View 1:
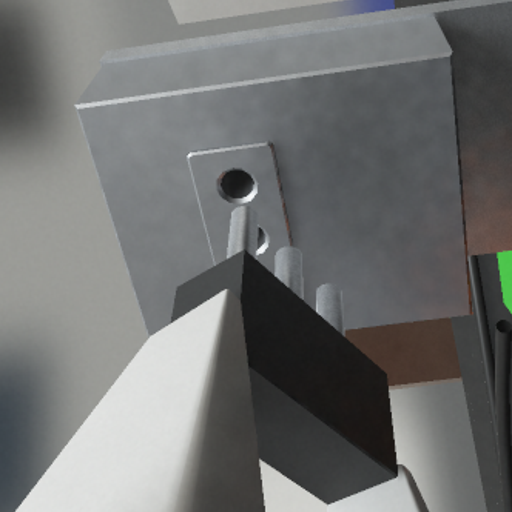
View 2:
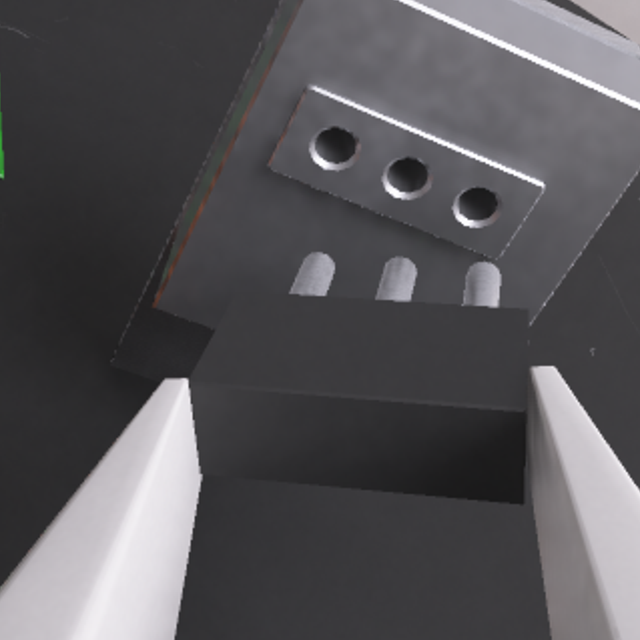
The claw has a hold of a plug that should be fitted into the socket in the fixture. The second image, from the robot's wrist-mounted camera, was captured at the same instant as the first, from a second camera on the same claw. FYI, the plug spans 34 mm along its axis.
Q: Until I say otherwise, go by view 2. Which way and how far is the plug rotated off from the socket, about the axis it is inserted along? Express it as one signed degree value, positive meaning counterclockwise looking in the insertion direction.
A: +28°

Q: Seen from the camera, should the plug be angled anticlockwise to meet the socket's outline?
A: No

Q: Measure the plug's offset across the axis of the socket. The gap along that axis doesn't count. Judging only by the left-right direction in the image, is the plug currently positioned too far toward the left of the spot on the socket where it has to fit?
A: Yes

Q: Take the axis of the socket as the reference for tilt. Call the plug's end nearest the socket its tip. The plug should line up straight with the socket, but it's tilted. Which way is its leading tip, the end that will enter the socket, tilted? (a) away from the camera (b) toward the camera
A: a

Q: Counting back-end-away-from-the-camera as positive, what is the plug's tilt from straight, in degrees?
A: -6 degrees

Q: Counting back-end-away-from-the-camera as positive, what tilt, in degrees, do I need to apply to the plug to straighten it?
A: 6 degrees

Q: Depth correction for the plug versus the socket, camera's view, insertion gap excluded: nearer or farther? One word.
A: nearer

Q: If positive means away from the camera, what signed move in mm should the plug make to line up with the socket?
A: -8.8 mm

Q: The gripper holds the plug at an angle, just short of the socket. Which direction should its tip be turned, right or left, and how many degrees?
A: Left, 9 degrees

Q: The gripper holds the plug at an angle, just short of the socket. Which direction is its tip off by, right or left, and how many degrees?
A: Right, 9 degrees
